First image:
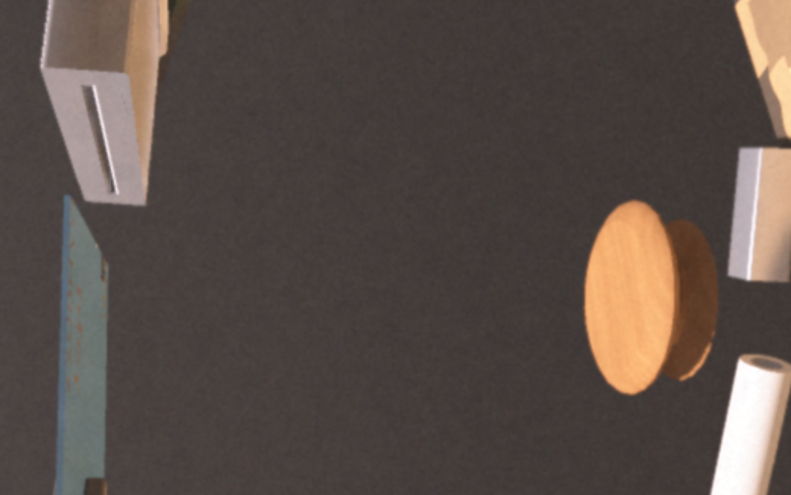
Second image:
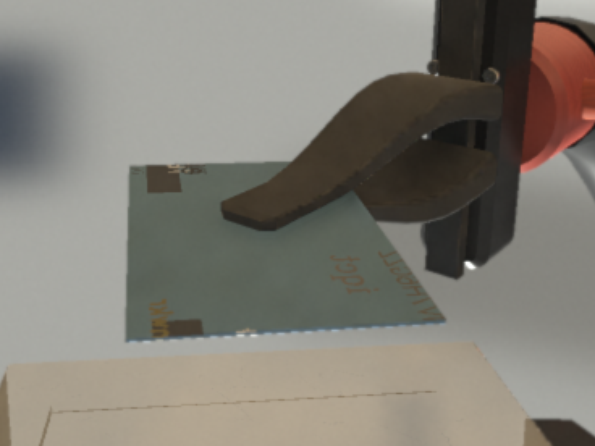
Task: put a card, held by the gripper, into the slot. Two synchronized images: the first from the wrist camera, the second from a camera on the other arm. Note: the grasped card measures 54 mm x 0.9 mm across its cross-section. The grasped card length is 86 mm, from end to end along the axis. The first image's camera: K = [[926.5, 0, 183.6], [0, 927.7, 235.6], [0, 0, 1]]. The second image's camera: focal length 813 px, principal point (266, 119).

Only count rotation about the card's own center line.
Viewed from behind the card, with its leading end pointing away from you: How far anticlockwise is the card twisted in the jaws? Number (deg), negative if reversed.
1

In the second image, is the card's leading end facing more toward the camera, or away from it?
toward
